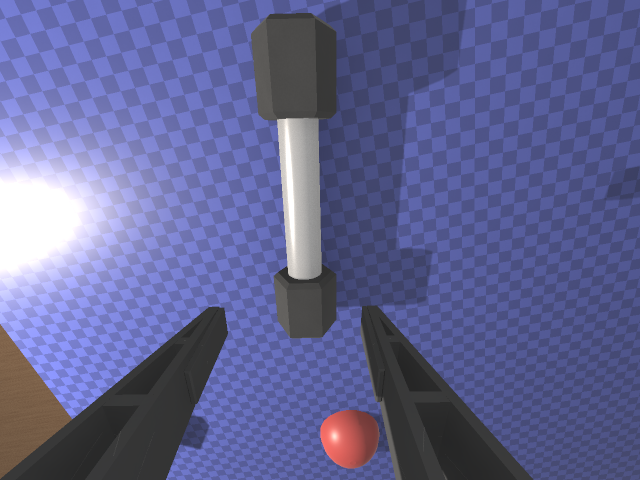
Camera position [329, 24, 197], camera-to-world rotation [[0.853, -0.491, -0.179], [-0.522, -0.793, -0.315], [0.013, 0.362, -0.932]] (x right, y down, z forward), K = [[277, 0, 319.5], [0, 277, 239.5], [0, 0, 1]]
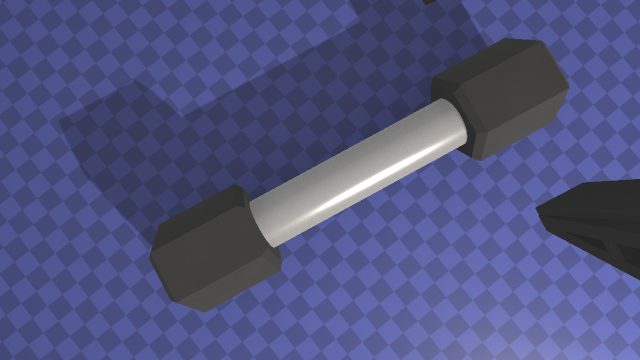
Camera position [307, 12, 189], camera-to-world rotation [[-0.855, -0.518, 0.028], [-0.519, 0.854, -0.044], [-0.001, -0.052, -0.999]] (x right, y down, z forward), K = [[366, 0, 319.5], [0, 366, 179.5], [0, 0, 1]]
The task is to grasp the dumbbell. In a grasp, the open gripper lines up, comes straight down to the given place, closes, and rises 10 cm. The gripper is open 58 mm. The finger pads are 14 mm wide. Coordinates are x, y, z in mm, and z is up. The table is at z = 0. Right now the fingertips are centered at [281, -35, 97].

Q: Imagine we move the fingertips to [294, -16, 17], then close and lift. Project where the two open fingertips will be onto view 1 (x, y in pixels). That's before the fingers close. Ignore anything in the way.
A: [259, 217] and [345, 217]

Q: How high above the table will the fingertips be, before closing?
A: 17 mm

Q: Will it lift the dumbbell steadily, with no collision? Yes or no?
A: Yes

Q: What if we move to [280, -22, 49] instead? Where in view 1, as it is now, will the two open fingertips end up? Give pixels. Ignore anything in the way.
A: [235, 253] and [335, 252]

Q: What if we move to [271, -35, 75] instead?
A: [222, 302] and [335, 301]
